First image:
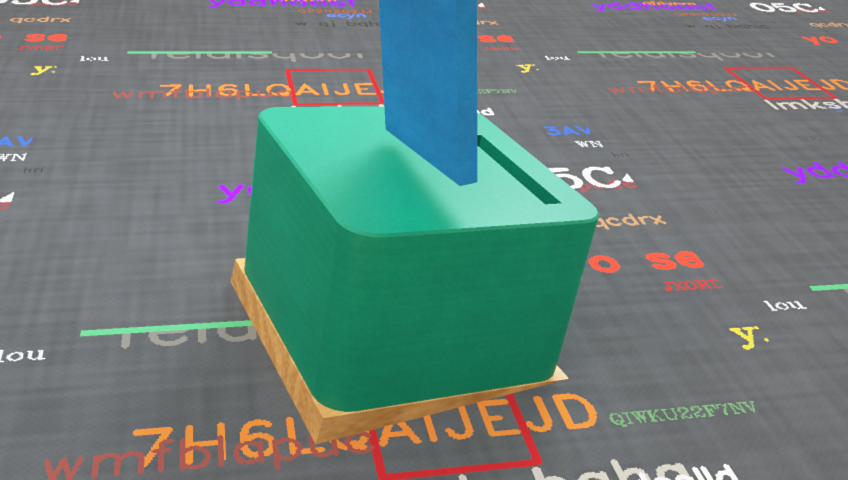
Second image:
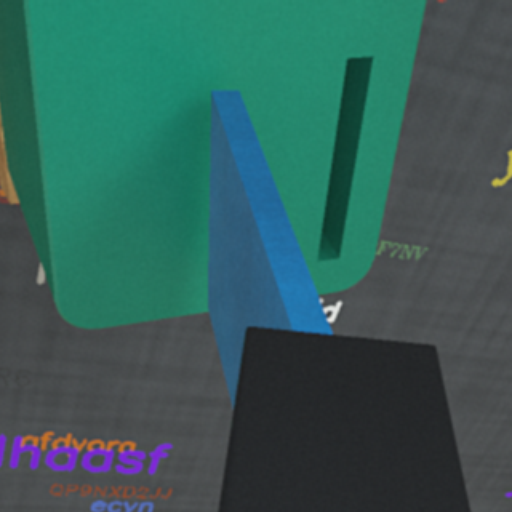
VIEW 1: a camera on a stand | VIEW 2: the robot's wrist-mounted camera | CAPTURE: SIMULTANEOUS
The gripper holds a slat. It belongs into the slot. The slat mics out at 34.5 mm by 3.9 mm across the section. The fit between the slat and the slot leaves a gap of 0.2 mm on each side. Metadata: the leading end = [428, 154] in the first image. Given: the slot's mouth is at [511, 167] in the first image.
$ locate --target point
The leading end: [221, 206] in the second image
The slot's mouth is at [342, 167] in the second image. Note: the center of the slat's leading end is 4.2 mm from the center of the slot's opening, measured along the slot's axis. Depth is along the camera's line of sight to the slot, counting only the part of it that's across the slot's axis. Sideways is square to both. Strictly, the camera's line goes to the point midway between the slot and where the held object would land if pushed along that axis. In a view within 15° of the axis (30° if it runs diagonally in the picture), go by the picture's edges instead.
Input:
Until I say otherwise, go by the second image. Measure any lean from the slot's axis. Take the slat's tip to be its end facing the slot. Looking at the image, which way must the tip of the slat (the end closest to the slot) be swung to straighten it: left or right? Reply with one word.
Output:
left

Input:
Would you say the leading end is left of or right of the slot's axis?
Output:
Left

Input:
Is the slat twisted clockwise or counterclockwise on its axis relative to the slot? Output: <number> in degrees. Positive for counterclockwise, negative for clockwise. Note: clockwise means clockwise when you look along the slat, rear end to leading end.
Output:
0

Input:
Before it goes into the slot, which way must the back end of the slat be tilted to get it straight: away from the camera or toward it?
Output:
The back end must be tilted 10° away from the camera.

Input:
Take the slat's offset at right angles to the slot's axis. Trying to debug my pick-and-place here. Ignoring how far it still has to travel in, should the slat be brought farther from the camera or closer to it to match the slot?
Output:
Farther

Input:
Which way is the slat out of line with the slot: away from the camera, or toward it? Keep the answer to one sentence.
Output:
It is out of line toward the camera.
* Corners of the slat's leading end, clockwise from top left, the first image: [385, 130], [402, 127], [477, 182], [459, 186]
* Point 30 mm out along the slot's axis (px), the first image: [542, 31]
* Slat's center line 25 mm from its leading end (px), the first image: [424, 31]
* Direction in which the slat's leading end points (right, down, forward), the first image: [0.03, 0.89, 0.46]
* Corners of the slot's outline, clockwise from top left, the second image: [347, 58], [373, 56], [339, 258], [317, 261]
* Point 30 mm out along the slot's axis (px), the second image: [423, 282]
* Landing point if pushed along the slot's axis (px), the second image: [213, 191]
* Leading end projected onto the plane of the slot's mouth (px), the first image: [424, 173]

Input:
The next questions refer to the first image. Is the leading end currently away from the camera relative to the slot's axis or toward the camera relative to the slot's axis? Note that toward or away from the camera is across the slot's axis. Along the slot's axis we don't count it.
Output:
Toward

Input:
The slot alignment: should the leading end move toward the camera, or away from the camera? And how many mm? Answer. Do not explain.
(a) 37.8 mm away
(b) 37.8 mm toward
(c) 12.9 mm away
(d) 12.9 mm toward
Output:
c
